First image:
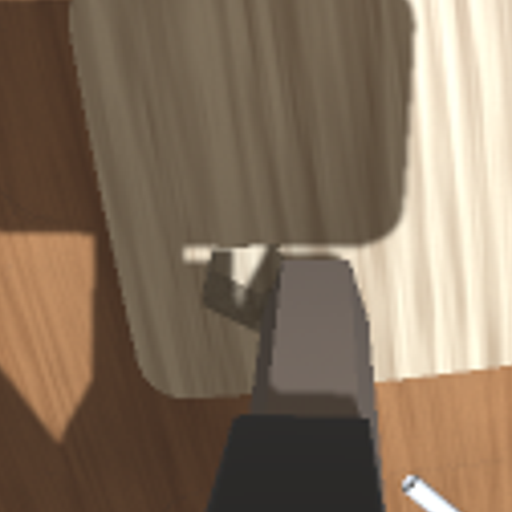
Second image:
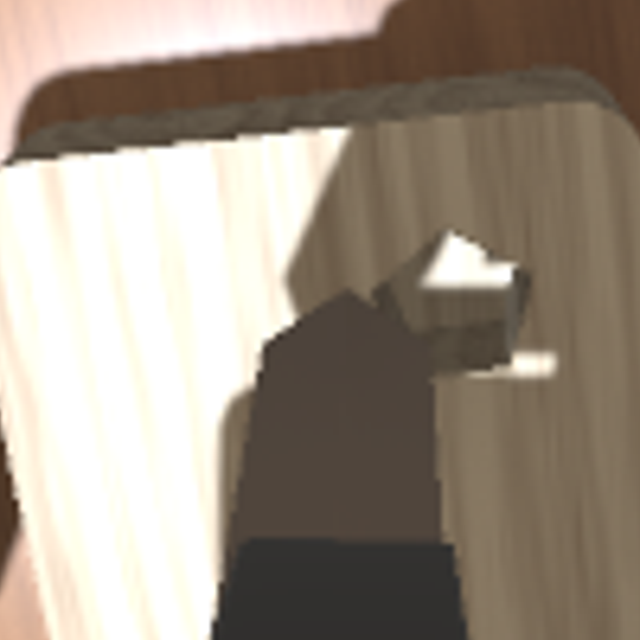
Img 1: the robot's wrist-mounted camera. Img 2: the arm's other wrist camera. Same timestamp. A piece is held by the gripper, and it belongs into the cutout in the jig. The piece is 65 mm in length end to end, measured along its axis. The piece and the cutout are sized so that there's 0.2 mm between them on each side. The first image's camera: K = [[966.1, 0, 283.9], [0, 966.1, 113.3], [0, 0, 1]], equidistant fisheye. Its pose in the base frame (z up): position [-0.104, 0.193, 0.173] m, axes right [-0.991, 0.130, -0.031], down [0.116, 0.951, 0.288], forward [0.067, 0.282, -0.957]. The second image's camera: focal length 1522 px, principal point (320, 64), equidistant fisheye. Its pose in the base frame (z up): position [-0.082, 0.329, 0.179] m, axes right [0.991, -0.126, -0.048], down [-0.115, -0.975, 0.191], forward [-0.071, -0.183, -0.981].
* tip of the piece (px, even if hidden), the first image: (315, 300)
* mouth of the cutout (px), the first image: (249, 287)
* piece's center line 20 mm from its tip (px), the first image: (314, 356)
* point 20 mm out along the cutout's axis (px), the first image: (241, 344)
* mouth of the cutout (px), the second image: (454, 311)
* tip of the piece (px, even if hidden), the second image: (346, 366)
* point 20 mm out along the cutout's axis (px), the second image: (461, 381)
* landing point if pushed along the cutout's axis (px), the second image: (349, 333)
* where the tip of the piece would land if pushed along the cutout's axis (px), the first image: (315, 274)
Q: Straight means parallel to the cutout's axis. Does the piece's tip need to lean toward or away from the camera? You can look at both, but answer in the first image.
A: It needs to lean toward the camera.
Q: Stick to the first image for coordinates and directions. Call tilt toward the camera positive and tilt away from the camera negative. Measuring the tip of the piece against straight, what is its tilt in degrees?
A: -3°
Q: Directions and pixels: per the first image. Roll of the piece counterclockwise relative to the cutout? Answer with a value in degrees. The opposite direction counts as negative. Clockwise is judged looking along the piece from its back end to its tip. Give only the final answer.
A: -7
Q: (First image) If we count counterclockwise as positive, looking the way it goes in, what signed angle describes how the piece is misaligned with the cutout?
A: -7°
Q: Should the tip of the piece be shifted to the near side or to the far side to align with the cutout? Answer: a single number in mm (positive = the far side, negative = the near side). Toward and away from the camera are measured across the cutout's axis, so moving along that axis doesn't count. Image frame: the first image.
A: +4
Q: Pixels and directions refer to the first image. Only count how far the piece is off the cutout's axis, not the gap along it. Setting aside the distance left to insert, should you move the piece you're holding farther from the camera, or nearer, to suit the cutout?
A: Farther
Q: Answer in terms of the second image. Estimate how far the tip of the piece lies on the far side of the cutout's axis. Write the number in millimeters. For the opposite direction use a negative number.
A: +2
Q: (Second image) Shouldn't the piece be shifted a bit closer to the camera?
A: Yes
